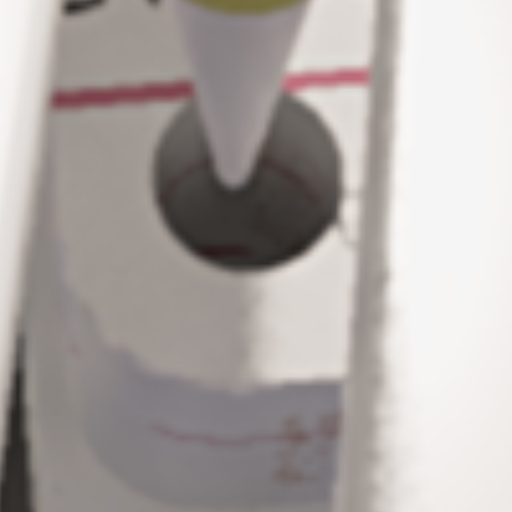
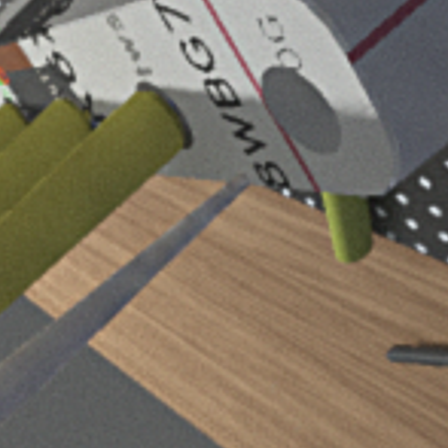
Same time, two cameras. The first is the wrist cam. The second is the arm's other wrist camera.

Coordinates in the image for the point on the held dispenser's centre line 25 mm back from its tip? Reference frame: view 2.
x=38, y=361
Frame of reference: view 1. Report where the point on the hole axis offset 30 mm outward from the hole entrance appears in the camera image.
x=271, y=42
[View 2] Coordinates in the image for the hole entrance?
x=300, y=110
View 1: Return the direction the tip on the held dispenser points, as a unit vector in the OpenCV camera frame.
[0.02, 0.35, 0.94]
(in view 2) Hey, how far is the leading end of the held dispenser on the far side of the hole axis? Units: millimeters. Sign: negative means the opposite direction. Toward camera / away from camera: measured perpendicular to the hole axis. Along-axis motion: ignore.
-0.6
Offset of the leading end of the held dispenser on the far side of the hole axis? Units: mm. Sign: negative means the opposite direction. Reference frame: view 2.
-0.6
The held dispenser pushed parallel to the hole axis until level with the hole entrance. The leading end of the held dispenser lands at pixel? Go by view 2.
x=312, y=120
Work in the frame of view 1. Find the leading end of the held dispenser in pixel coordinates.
x=233, y=171
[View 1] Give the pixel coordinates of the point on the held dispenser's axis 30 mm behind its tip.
x=240, y=19
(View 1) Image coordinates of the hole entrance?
x=248, y=177
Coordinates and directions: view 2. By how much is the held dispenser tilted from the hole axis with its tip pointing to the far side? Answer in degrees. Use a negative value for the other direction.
-1
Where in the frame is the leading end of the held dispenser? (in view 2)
x=245, y=178
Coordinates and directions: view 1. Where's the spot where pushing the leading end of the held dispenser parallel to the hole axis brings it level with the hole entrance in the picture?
x=229, y=198
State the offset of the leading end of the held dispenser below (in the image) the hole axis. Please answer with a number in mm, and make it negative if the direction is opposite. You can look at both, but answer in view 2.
1.5
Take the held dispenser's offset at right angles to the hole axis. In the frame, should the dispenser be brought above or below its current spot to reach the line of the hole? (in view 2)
Above
